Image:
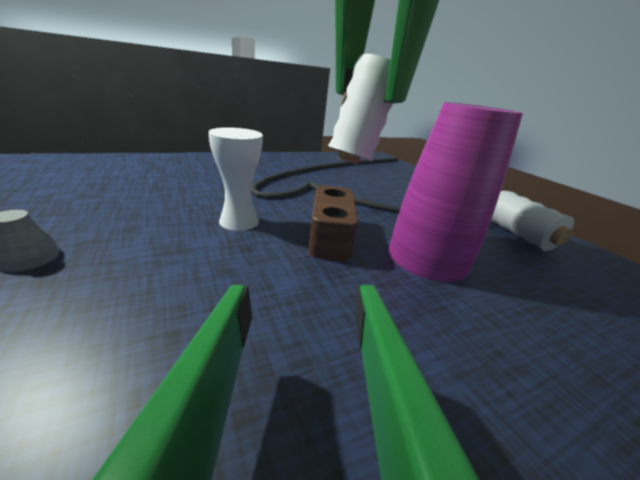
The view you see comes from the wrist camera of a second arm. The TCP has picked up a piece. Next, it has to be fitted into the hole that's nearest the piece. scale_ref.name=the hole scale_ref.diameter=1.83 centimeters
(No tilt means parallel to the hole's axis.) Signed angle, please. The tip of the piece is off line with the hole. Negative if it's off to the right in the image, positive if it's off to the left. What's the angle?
11.0°
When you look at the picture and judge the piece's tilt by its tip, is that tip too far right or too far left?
The tip is too far left.
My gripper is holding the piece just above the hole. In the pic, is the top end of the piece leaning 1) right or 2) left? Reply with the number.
1
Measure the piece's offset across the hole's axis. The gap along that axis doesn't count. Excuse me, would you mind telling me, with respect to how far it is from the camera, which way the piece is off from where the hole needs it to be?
Too near the camera
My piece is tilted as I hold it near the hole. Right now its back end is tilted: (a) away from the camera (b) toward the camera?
a
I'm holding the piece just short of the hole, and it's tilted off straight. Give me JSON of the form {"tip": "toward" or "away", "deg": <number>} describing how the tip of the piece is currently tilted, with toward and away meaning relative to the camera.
{"tip": "toward", "deg": 13.8}
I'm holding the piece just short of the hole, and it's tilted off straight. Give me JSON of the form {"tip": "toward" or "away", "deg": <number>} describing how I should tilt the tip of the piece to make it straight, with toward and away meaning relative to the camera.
{"tip": "away", "deg": 13.8}
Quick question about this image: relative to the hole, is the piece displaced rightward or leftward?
It's displaced rightward.
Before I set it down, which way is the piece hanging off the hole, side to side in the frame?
Right
